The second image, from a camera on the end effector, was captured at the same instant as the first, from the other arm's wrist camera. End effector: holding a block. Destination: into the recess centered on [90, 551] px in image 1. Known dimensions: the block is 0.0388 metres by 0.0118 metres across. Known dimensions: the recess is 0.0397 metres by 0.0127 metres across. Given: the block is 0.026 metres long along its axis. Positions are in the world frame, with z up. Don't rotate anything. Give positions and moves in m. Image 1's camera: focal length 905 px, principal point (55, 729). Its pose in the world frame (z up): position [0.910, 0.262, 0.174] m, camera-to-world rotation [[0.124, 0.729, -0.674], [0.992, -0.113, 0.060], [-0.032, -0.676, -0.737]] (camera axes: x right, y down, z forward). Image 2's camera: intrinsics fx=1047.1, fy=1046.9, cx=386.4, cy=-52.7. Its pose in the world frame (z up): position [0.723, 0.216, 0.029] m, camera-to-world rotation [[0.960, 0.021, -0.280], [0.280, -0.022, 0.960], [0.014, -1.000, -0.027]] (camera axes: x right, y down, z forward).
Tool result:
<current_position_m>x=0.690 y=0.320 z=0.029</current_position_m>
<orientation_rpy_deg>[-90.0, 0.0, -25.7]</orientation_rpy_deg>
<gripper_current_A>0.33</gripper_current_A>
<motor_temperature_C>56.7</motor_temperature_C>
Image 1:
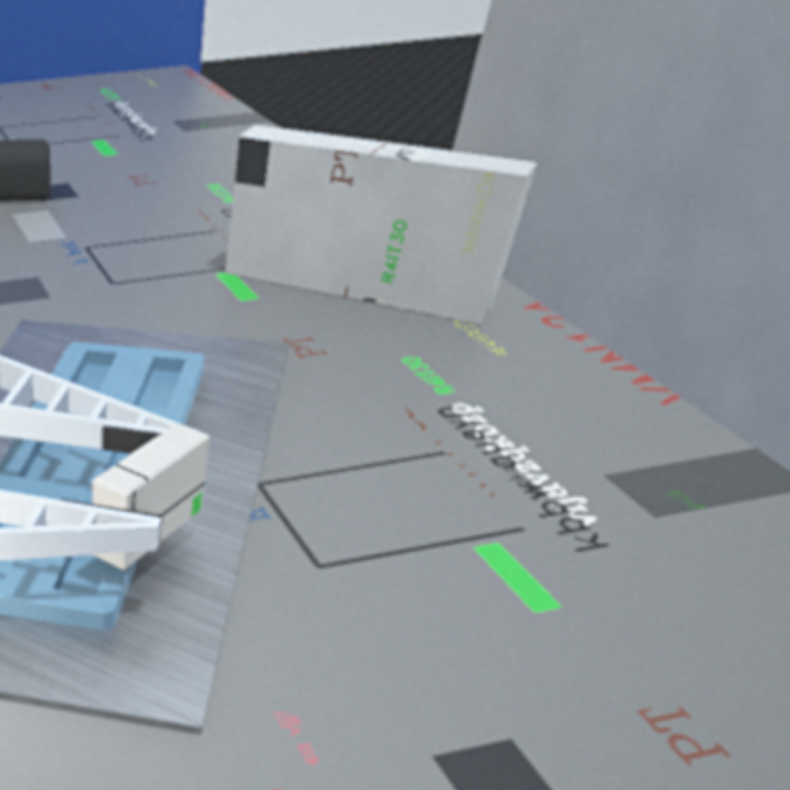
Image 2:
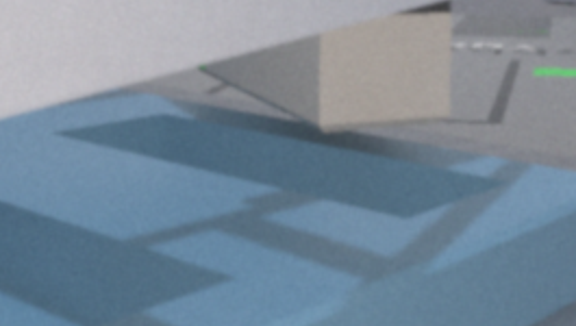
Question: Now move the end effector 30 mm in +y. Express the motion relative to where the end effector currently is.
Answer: x=0.000 y=0.030 z=0.000

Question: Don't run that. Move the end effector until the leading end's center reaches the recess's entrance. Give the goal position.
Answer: x=0.693 y=0.302 z=0.027
